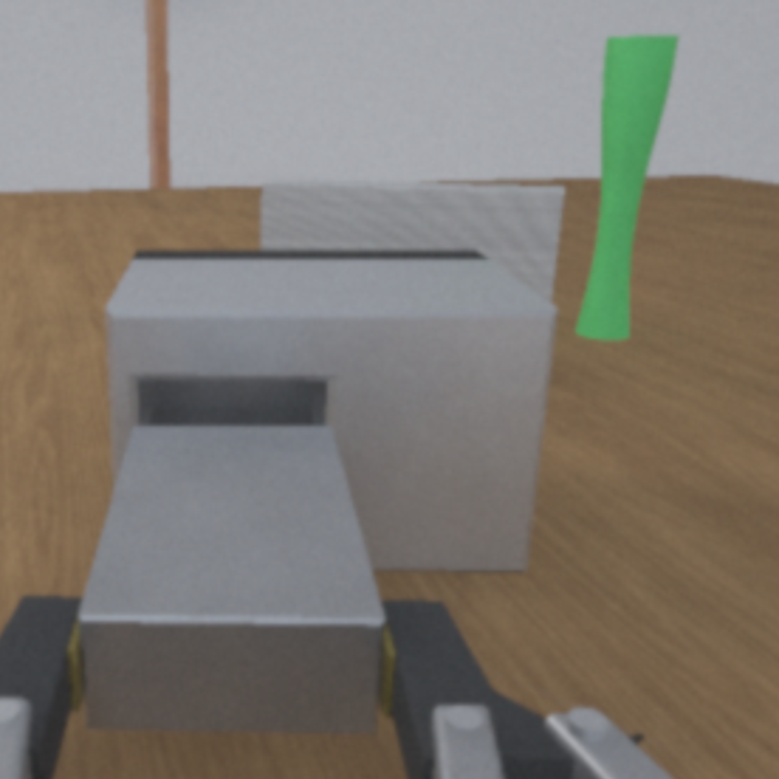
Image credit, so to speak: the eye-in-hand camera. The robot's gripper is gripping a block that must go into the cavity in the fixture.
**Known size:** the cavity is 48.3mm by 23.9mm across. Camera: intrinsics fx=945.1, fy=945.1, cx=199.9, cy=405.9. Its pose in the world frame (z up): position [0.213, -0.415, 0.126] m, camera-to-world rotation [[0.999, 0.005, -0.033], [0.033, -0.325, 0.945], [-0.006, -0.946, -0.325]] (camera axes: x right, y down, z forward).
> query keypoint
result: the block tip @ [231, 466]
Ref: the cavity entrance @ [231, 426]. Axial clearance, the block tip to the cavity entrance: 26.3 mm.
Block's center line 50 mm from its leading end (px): [231, 573]
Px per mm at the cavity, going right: 3.9
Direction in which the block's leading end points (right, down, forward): [0.03, -0.33, 0.94]
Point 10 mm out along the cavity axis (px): [231, 441]
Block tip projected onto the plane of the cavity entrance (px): [231, 426]
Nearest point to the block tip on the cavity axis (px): [231, 466]
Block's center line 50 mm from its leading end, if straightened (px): [231, 573]

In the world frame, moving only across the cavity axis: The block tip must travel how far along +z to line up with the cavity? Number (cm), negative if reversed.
0.00

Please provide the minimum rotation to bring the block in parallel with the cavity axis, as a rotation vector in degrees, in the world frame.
[0, 0, 0]

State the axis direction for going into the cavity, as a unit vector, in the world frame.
[0.00, 1.00, 0.00]

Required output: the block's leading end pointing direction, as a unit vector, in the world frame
[0.00, 1.00, 0.00]
